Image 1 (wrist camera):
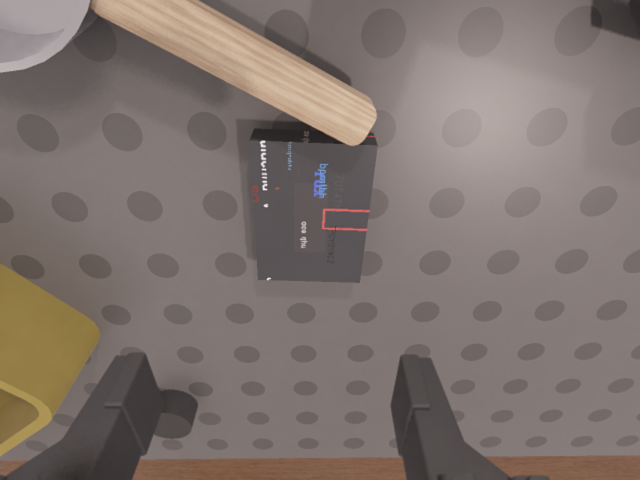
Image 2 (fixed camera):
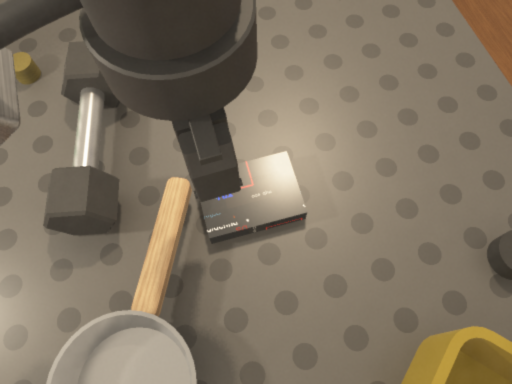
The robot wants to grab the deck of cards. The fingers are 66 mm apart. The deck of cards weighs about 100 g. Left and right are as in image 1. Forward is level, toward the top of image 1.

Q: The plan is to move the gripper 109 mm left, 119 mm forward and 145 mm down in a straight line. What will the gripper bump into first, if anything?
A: The pan
